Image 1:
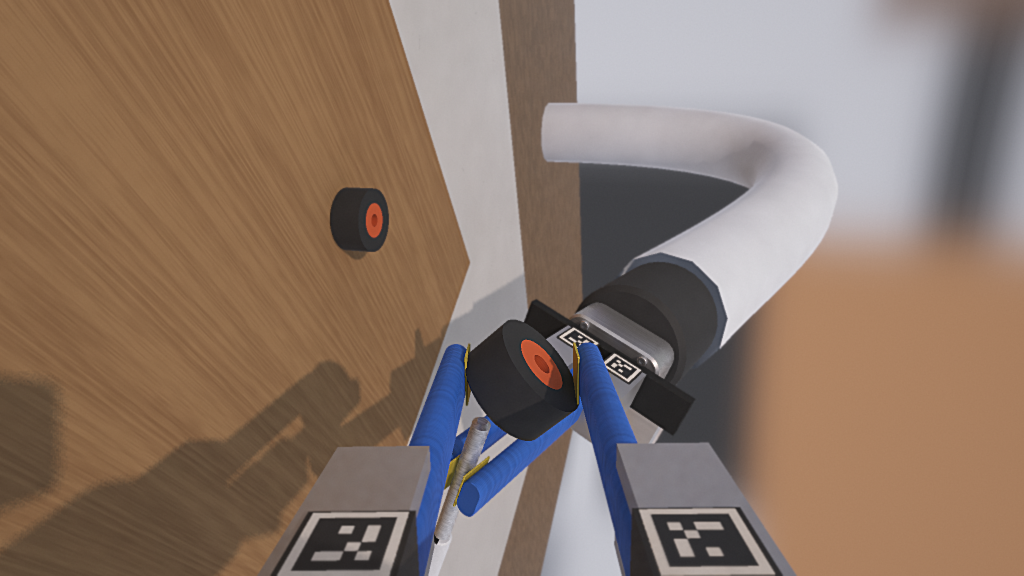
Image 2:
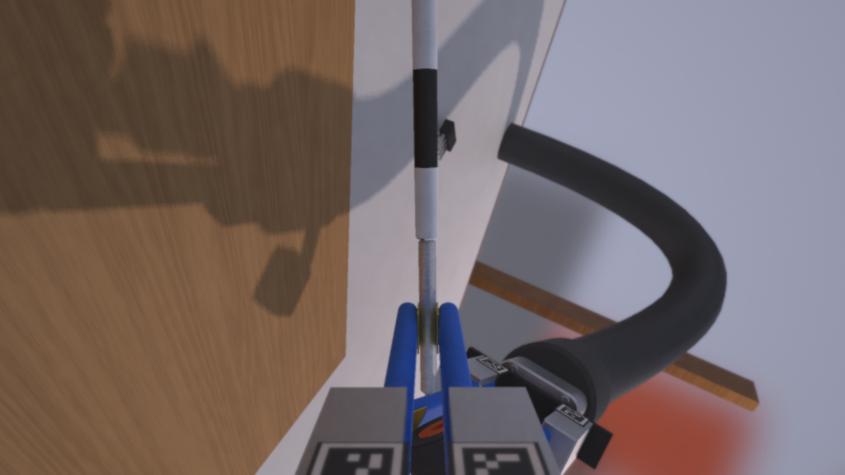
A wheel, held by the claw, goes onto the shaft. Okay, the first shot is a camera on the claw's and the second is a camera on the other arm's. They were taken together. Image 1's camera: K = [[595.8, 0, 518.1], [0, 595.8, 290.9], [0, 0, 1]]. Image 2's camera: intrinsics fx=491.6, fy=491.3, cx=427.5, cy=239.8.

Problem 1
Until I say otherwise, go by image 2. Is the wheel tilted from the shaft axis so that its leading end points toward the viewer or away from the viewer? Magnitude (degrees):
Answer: away, 19°
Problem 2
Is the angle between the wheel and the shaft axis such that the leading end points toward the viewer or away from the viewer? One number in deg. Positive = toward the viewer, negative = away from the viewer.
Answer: -19
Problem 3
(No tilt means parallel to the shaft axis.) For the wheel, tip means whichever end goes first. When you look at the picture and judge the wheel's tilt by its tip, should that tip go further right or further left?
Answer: The tip should go further right.
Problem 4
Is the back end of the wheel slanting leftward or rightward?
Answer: It slants rightward.
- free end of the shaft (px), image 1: (482, 420)
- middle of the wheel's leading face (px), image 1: (503, 394)
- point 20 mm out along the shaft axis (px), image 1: (498, 375)
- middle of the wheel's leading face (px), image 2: (438, 426)
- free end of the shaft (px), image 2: (428, 392)
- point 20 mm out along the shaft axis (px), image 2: (429, 438)
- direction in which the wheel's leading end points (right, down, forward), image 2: [-0.38, -0.92, 0.11]
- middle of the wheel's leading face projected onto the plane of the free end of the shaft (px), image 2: (438, 391)
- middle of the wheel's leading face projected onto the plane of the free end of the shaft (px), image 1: (490, 428)
